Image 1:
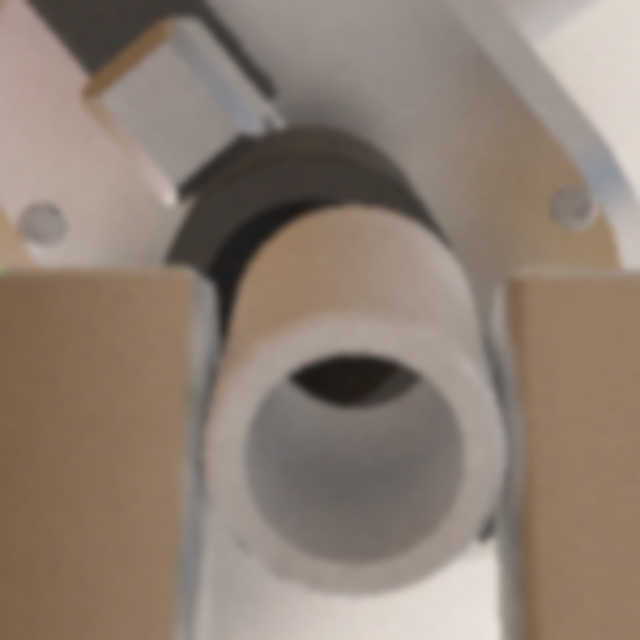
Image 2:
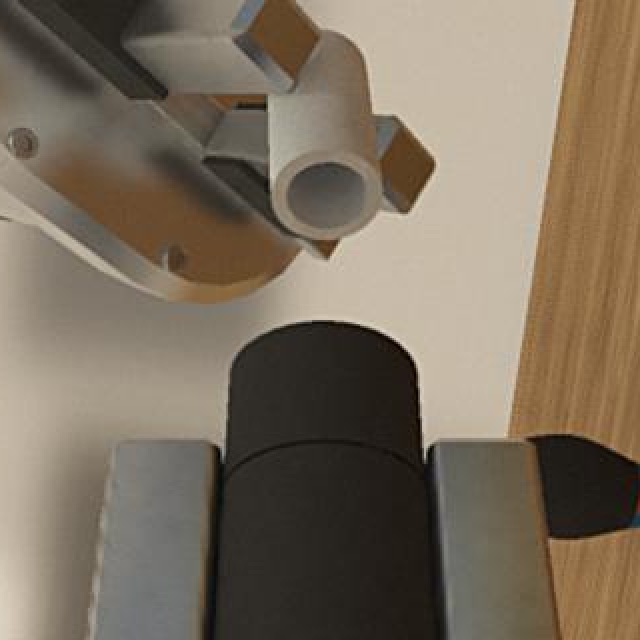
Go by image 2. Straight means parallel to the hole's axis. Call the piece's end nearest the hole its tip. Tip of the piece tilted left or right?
Right

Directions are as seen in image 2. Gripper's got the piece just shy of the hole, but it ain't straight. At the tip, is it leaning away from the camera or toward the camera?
Toward

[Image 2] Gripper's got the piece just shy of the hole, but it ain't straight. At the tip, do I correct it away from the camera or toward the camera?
Away

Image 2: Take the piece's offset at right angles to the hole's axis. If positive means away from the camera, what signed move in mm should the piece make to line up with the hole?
+3.8 mm

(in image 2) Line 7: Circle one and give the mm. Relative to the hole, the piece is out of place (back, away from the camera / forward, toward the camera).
Forward, toward the camera, 3.8 mm

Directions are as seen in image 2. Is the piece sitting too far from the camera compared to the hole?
No
